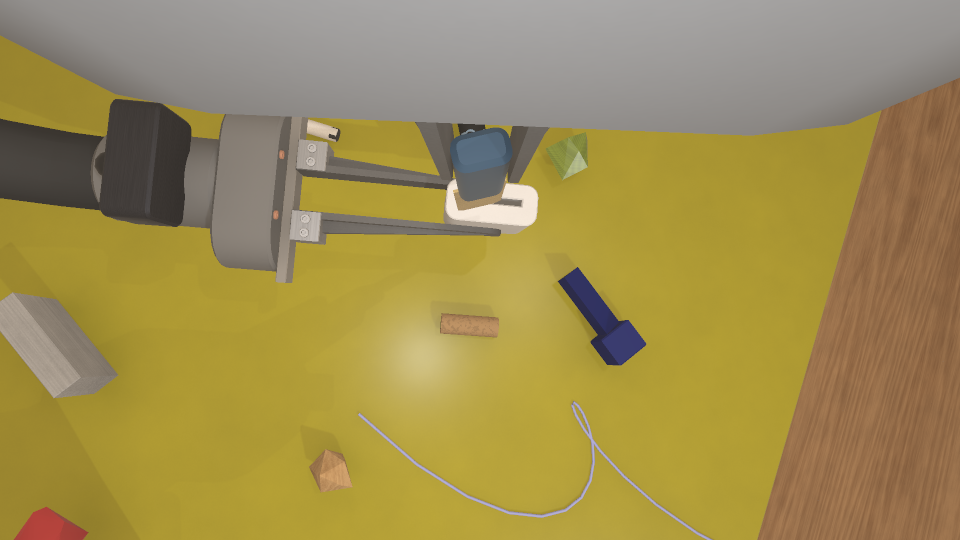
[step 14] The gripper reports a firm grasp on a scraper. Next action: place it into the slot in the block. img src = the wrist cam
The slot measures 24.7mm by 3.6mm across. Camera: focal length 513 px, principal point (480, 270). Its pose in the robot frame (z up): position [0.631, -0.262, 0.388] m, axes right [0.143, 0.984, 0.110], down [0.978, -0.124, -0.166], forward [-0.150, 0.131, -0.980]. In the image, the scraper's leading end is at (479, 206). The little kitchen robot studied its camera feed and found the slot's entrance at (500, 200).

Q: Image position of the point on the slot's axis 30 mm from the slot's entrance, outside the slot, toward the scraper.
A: (508, 190)
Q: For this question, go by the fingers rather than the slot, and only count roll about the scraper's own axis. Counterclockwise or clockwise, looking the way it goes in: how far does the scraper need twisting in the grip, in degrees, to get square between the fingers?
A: clockwise, 16 degrees
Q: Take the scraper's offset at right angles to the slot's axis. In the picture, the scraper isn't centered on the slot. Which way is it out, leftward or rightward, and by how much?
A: Leftward, 13.7 mm
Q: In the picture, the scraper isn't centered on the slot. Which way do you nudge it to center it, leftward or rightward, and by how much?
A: Rightward, 13.7 mm
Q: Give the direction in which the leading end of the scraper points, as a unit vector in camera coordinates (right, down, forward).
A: [-0.01, 0.02, 1.00]
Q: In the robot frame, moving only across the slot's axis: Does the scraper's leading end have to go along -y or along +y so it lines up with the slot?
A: +y
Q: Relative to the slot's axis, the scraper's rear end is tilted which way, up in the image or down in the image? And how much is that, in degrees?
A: 1° down
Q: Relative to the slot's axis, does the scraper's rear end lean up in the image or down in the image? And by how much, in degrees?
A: 1° down
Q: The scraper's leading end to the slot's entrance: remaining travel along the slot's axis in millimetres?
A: Hard to tell when looking along the axis: about 6 to 36 mm. A side view would help.
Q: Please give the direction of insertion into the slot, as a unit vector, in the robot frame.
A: [-0.13, 0.03, -0.99]
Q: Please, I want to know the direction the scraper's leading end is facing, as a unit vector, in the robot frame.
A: [-0.13, 0.12, -0.98]
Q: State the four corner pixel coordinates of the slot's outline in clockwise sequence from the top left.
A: (478, 195), (522, 199), (521, 206), (478, 202)
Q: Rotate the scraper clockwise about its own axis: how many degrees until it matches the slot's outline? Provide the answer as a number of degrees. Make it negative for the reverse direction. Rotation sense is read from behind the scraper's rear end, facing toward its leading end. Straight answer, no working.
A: 18
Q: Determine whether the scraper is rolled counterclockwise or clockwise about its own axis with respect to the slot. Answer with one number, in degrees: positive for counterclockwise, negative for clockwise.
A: 18
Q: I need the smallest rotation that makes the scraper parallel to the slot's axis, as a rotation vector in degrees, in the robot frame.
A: [-5, -1, 1]
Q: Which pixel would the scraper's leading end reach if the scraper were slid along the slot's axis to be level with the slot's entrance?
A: (476, 211)
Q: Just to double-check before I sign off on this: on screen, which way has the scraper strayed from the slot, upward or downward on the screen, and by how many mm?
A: Downward, 6.1 mm
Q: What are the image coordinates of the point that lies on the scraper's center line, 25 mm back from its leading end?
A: (479, 198)
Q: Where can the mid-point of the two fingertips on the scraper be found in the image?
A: (480, 163)
